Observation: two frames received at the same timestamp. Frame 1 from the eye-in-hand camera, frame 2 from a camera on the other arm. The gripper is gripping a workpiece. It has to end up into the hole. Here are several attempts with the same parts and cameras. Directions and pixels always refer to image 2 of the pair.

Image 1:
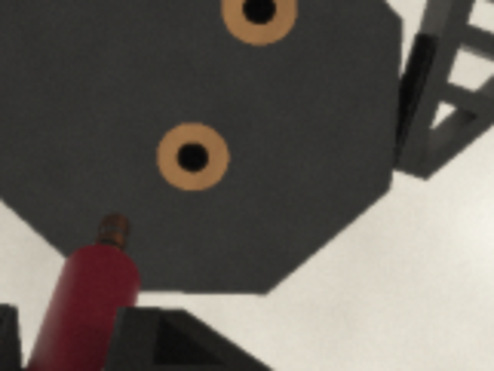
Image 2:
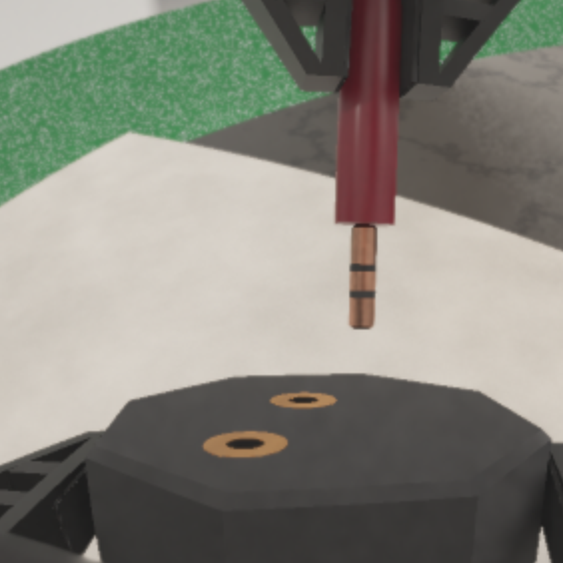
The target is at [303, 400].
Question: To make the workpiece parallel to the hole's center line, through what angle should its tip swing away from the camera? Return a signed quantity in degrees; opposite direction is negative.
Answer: 0.0
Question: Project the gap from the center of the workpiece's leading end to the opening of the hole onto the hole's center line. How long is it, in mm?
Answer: 8.4 mm

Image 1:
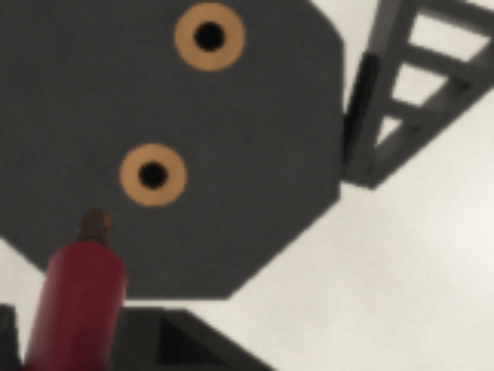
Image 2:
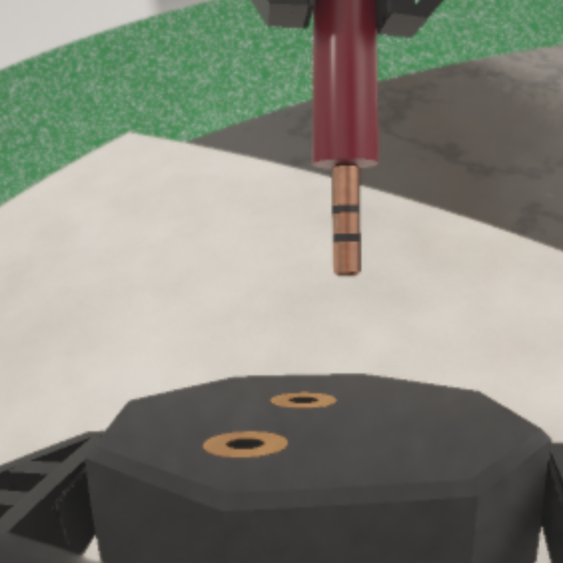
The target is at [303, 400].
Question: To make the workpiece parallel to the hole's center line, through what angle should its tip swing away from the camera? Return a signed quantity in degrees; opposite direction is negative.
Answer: 0.5
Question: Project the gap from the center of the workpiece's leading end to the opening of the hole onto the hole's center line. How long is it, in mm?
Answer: 15.6 mm

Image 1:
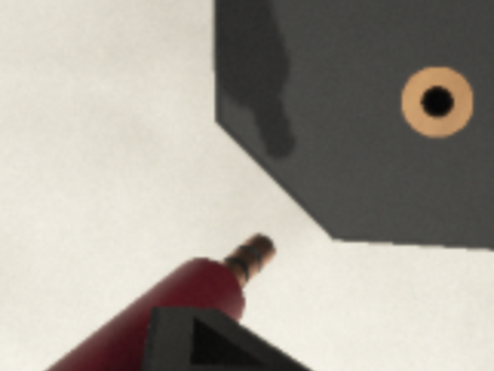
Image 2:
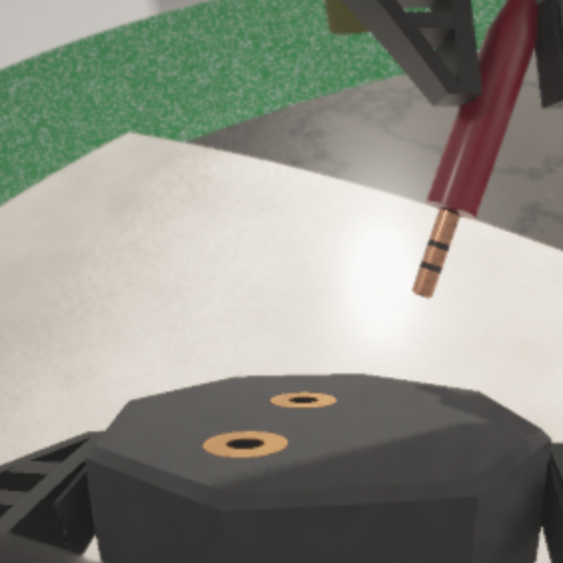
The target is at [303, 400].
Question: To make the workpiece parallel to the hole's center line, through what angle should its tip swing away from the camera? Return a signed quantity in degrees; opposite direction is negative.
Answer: 1.8
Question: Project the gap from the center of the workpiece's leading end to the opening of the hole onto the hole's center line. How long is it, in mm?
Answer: 12.3 mm

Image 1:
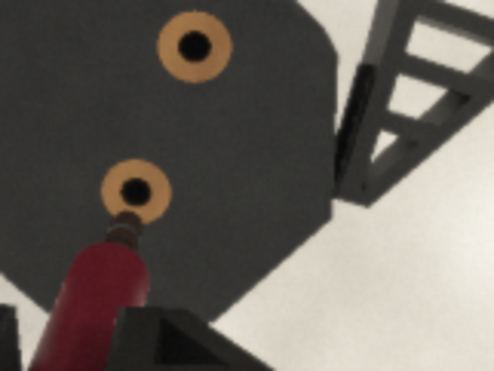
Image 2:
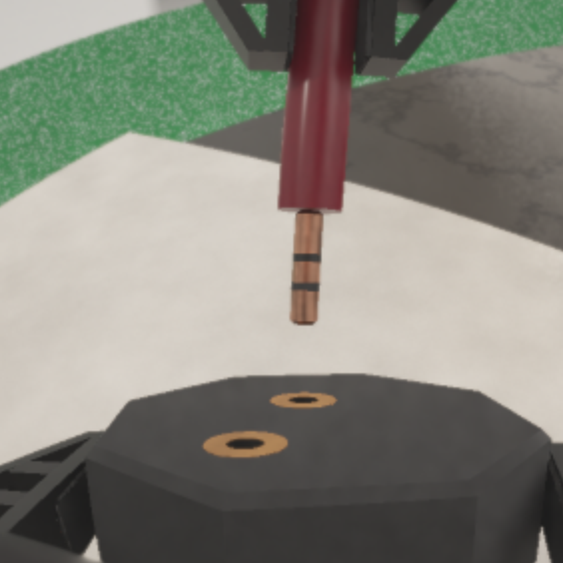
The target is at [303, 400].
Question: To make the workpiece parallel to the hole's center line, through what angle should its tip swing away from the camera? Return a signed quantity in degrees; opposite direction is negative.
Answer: 0.8
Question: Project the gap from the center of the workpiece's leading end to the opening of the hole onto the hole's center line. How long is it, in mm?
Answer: 9.6 mm
